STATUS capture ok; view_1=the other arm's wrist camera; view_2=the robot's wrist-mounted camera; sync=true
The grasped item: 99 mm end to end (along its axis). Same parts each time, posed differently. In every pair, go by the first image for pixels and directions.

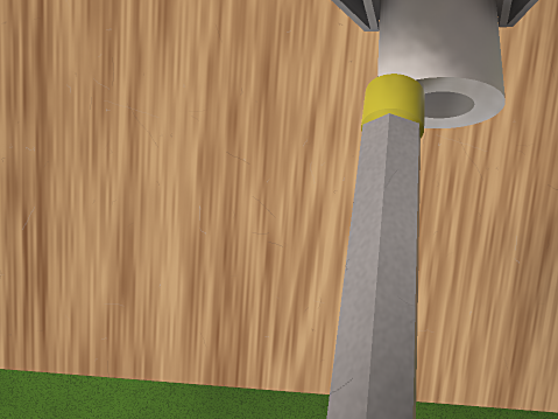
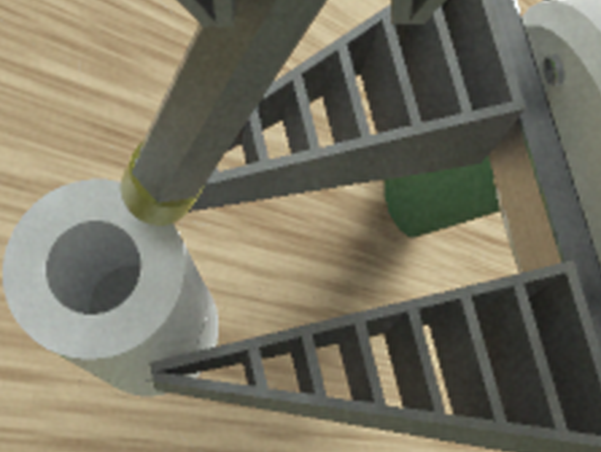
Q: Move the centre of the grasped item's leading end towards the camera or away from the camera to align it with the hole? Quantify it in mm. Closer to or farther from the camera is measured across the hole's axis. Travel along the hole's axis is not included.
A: 10.4 mm away

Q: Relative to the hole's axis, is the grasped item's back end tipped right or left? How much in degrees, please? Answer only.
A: 1° left

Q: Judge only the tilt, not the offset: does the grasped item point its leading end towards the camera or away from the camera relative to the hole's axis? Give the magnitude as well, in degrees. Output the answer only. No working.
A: 18° away

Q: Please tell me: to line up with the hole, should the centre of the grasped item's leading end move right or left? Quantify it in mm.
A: 8.6 mm right

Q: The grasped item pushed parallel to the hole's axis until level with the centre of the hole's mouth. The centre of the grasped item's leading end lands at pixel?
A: [395, 83]

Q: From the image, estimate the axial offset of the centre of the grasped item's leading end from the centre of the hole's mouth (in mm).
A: 1.5

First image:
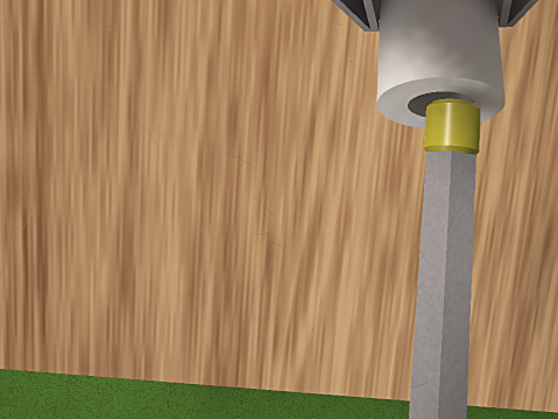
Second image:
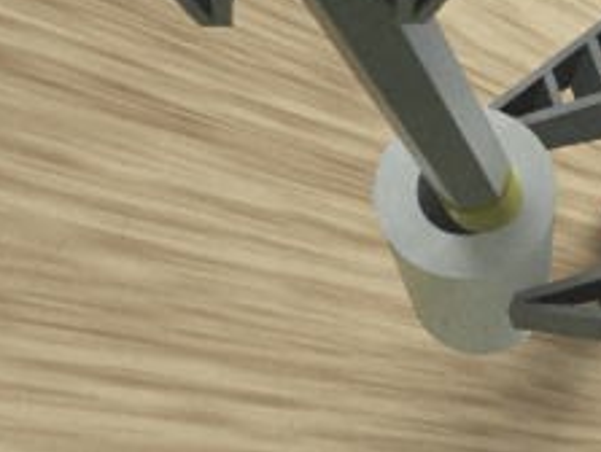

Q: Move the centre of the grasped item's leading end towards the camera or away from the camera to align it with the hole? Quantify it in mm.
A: 2.4 mm away

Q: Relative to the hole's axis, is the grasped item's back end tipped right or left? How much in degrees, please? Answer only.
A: 5° left

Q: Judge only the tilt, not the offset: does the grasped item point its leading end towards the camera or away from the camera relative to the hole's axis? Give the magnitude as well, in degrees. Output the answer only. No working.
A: 9° towards

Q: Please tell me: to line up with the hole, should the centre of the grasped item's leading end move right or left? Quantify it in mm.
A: 2.5 mm left

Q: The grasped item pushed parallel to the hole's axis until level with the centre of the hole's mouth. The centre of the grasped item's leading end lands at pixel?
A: [453, 100]

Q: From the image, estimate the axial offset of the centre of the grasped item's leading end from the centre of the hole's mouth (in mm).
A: 0.9
